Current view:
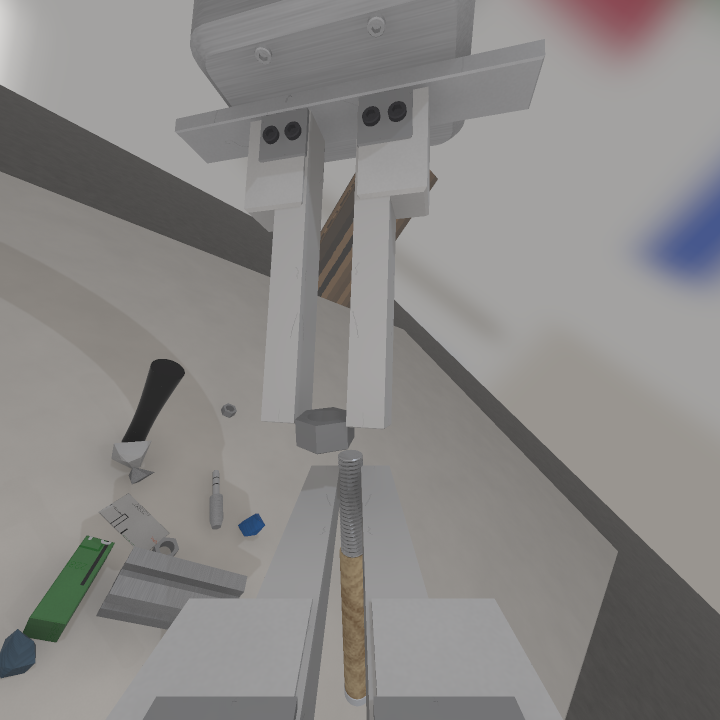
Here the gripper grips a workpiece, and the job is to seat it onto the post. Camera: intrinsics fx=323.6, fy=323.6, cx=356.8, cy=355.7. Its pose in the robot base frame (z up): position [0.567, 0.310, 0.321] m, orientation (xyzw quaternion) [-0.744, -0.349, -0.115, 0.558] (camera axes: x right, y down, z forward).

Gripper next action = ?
Move the workpiece 8.1 mm right and 21.6 mm away from the camera. Then guide it straight on.
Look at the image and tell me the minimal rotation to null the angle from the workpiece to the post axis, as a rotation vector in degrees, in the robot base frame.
[0, 0, 0]
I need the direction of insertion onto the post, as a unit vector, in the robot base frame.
[0.63, 0.00, -0.78]
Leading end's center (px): (326, 442)
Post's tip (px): (350, 454)
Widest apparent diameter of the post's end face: 25 px
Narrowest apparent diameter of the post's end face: 11 px
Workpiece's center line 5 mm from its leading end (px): (325, 426)
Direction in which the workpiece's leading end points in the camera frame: [0.03, 0.99, 0.13]
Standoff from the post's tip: 14.5 mm
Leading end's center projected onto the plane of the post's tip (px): (328, 485)
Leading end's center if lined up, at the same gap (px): (349, 418)
